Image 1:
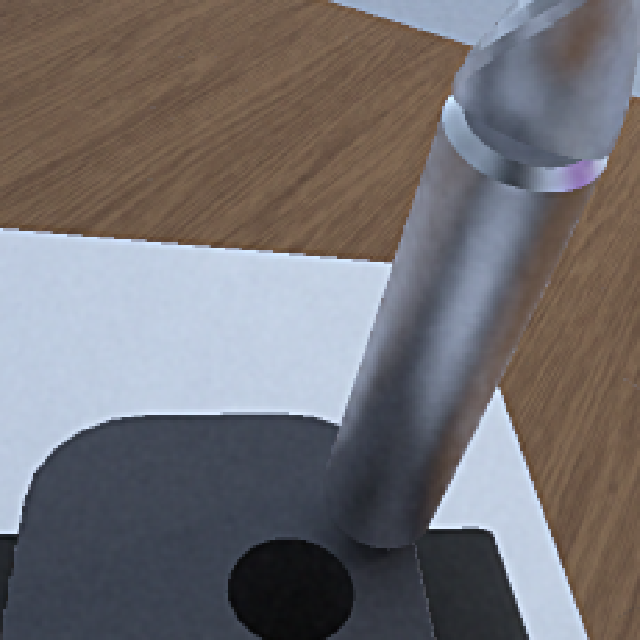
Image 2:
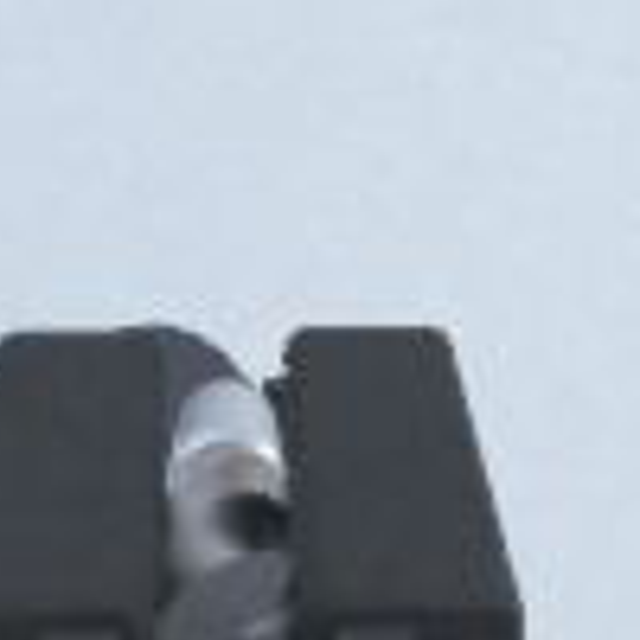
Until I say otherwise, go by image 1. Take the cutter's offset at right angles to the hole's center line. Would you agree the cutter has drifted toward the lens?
No
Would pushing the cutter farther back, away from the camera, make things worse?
Yes
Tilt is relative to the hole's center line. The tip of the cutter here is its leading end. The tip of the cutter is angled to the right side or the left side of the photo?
It is angled to the left side.
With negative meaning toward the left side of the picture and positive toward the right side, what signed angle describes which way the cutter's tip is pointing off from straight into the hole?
-8°
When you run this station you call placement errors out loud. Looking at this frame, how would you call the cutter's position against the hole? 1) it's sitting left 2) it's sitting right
2
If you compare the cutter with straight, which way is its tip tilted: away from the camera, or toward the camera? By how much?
Away from the camera, 14 degrees
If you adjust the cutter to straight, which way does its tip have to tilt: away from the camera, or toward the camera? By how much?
Toward the camera, 14 degrees
